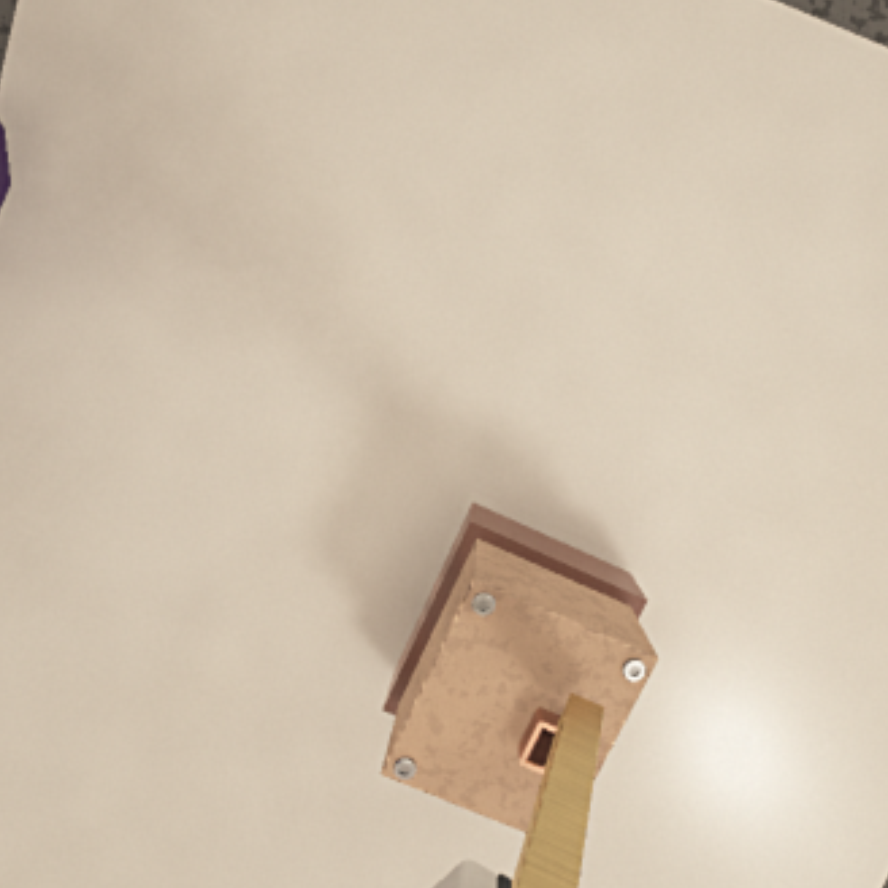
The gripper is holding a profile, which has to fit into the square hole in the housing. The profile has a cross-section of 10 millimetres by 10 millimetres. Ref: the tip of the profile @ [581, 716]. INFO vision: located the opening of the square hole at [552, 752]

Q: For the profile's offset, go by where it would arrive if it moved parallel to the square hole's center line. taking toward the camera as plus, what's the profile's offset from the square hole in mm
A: +9.6 mm
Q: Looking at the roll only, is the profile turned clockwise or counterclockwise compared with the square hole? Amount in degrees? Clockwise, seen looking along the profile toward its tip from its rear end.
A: 5° counterclockwise
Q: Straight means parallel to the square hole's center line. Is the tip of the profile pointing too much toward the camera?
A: No
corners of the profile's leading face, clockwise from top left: [570, 692], [605, 707], [591, 739], [557, 724]
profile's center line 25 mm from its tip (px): [572, 757]
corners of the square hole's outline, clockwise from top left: [543, 728], [577, 743], [561, 775], [526, 761]
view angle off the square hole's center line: 30°
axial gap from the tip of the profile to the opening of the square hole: 1.3 mm
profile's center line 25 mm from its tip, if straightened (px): [593, 766]
